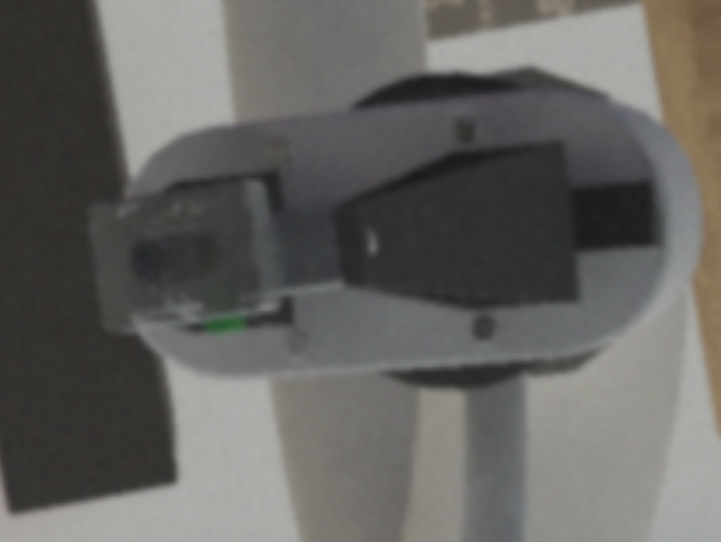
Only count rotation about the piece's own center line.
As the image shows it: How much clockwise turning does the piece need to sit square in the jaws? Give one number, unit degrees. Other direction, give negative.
+4
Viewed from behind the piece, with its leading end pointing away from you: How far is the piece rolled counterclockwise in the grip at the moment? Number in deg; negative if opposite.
-4
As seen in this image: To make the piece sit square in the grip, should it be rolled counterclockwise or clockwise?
clockwise
